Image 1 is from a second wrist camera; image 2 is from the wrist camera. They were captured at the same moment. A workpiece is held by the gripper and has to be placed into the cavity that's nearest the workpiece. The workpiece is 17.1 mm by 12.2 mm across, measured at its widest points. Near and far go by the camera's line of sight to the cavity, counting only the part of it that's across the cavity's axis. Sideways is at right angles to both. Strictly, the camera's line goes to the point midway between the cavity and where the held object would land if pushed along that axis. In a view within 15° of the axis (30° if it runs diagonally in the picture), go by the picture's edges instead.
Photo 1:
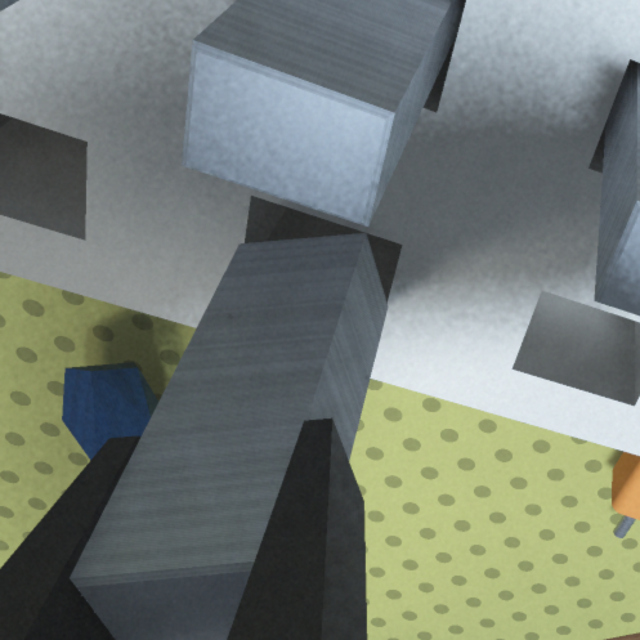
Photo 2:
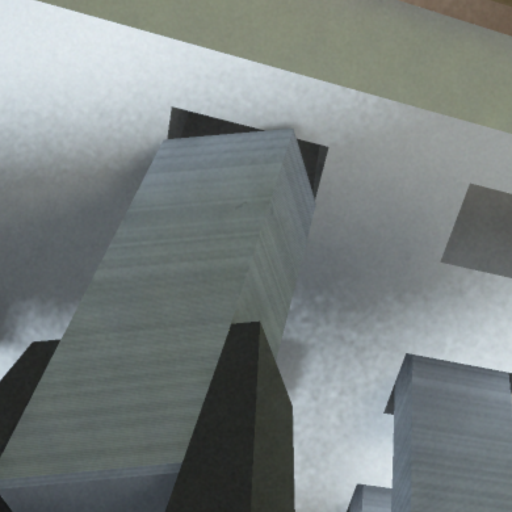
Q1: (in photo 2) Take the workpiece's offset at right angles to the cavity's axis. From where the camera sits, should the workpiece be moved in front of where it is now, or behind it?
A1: behind
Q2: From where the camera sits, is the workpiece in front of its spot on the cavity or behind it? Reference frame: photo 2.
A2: in front
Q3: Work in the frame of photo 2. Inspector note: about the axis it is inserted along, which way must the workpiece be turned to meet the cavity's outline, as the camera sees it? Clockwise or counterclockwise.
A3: clockwise
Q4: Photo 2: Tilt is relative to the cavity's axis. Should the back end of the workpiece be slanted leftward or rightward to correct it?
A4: It should be slanted rightward.
